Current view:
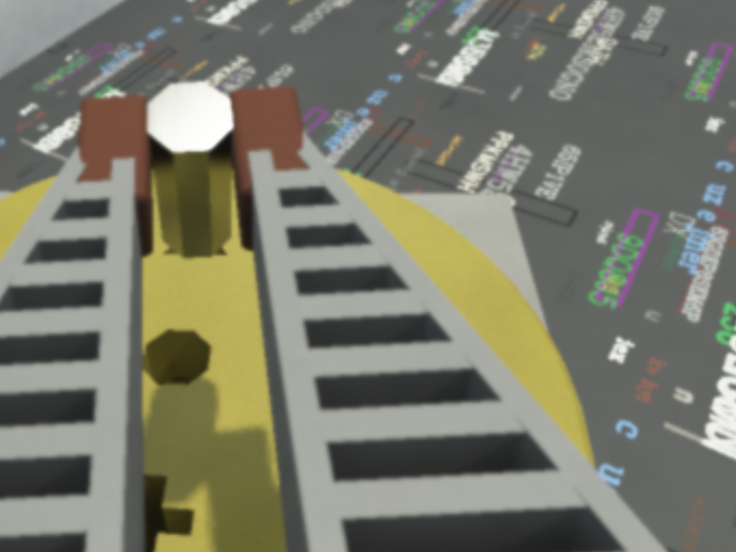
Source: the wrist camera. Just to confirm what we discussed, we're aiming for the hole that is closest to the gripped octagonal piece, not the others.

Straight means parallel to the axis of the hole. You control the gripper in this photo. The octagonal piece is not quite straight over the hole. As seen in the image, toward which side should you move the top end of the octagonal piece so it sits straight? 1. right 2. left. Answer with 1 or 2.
2
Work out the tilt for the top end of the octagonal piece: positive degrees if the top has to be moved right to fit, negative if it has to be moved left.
-1.6°
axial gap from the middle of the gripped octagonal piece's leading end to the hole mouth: 35.9 mm
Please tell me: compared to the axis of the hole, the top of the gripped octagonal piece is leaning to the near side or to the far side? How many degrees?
near side, 19.5 degrees
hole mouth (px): x=176, y=356
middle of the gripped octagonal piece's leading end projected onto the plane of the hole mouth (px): x=217, y=375
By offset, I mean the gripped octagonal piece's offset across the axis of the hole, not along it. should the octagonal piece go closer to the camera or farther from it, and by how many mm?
farther from the camera, 5.7 mm
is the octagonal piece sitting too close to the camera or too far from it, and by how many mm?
too close to the camera, 5.7 mm
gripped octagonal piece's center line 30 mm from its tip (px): x=189, y=116
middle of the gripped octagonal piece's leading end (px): x=196, y=226
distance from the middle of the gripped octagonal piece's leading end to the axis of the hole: 9.0 mm
